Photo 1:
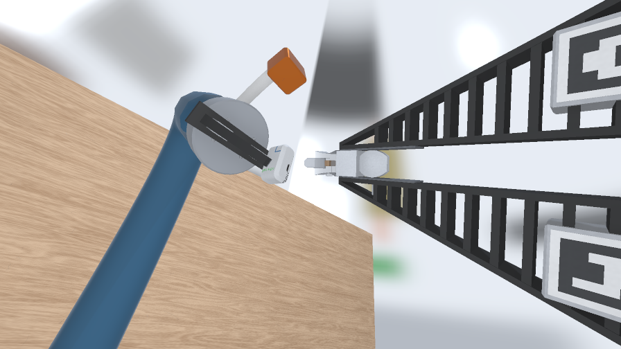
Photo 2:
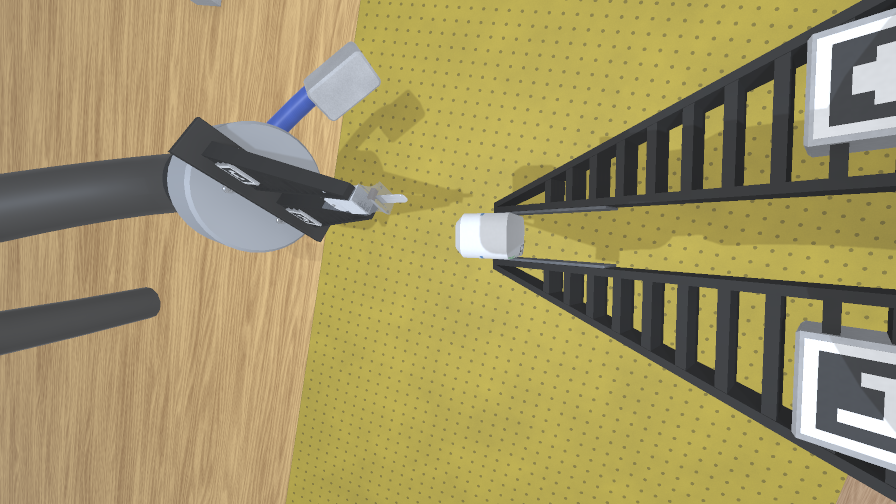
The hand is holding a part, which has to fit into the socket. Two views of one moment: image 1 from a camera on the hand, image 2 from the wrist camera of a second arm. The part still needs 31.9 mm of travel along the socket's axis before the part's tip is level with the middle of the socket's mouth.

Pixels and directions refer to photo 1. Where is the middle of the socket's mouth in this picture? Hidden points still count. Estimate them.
(287, 167)
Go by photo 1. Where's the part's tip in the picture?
(304, 162)
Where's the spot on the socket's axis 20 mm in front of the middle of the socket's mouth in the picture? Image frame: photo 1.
(309, 164)
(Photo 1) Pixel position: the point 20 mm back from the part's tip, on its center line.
(334, 163)
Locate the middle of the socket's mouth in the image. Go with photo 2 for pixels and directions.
(470, 241)
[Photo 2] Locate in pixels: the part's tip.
(405, 197)
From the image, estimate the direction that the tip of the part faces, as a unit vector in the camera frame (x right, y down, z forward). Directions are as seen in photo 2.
[0.85, 0.04, -0.53]
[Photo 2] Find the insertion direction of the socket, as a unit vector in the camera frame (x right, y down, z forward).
[0.92, 0.02, -0.39]
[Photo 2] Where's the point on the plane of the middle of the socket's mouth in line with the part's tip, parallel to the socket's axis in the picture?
(480, 194)
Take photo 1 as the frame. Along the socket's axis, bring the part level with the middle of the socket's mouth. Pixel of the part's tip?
(266, 168)
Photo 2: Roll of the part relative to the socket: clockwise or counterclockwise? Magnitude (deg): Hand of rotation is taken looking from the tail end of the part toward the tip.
Unclear from this view: probably between 11 deg counterclockwise and 45 deg counterclockwise. I'd look again from closer, or from another side.
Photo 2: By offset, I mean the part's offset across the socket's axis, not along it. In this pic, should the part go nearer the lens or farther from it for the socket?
Nearer
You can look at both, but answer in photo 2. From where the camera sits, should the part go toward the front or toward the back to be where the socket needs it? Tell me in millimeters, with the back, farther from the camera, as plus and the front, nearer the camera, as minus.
-10.9 mm
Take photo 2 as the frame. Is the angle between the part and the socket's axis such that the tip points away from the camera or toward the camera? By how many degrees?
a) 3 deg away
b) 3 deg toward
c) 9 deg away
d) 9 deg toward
d
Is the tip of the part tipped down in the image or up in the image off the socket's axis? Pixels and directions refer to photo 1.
up
